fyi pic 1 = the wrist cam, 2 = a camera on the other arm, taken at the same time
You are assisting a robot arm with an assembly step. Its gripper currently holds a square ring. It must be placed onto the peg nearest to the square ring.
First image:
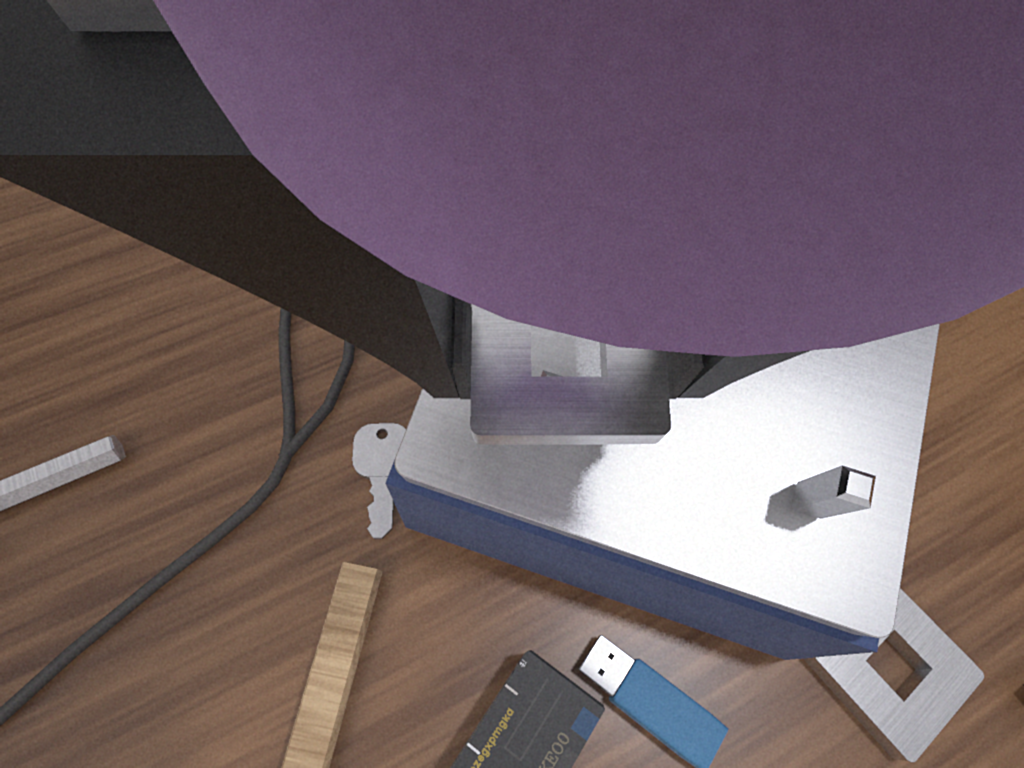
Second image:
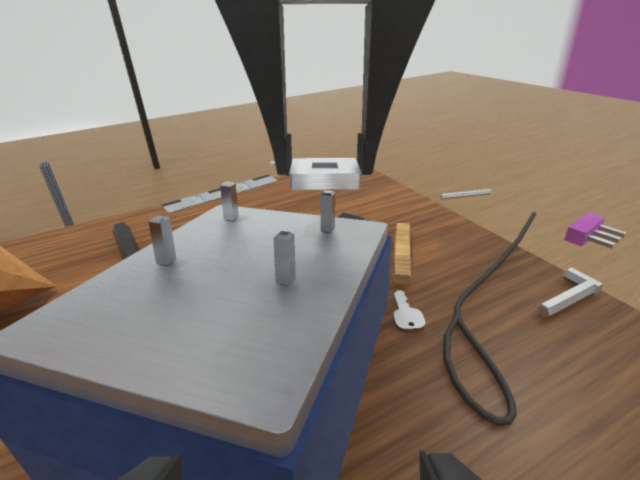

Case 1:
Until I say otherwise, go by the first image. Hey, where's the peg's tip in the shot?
[553, 387]

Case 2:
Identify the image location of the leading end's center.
[565, 355]

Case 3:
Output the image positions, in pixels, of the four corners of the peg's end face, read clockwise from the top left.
[546, 375], [567, 381], [560, 400], [540, 394]

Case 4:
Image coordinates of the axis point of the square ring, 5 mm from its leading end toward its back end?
[567, 347]

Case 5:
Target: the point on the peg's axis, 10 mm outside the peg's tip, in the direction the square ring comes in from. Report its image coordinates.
[557, 373]

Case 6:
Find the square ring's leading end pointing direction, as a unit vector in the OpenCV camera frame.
[0.00, 0.30, 0.95]

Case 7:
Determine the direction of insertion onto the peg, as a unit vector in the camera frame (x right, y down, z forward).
[0.00, 0.30, 0.95]

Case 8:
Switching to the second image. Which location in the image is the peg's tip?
[327, 191]

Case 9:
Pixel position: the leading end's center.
[324, 180]

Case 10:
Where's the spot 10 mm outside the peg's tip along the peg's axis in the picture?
[327, 174]

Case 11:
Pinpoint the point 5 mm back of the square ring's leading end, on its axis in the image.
[324, 171]

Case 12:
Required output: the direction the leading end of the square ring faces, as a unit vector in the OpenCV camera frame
[0.00, 0.92, 0.40]

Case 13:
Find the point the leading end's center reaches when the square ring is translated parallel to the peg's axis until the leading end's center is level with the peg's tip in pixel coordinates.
[324, 194]

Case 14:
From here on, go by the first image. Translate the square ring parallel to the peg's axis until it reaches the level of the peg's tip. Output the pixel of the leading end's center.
[562, 368]

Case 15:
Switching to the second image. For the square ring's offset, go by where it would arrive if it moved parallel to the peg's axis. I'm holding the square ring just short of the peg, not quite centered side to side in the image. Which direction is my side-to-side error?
Leftward.

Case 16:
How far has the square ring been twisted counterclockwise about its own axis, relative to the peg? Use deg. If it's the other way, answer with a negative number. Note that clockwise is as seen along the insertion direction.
18.6

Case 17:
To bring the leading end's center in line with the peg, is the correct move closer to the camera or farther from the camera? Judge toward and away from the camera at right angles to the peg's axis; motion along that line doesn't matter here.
Farther

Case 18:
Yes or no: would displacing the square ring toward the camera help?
No
